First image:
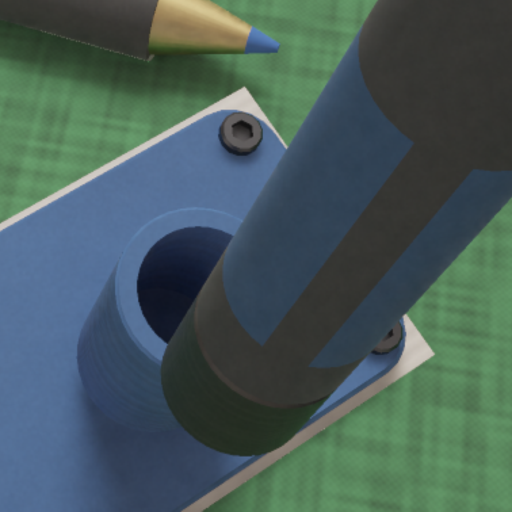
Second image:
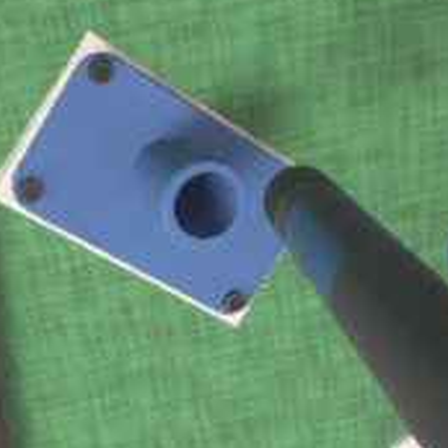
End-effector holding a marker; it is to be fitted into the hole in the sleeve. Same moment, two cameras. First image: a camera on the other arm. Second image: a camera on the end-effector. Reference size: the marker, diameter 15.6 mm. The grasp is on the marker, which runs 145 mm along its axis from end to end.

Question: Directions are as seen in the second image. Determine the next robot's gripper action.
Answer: Swing the marker's rear end 11° to the right, pivoting on its leading end. Move the marker 1.46 cm to the left and 0.49 cm toward the bottom of the picture. Then push it straight in.
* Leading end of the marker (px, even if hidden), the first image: x=232, y=386
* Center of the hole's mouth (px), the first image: x=203, y=290
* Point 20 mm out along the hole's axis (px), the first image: x=245, y=237
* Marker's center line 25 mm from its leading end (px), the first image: x=316, y=273
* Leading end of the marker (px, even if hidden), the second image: x=298, y=199
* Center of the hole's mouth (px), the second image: x=206, y=206
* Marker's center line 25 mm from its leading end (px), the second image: x=328, y=234
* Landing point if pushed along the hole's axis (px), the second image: x=266, y=181
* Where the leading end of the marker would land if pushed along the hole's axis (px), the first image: x=194, y=420
